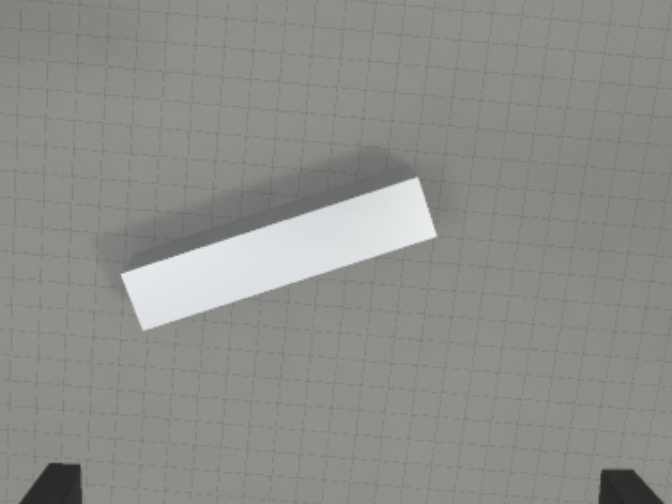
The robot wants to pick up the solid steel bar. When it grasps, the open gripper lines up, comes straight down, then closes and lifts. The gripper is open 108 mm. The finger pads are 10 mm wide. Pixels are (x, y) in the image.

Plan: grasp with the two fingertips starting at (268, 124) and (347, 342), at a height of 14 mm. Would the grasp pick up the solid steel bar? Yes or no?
Yes
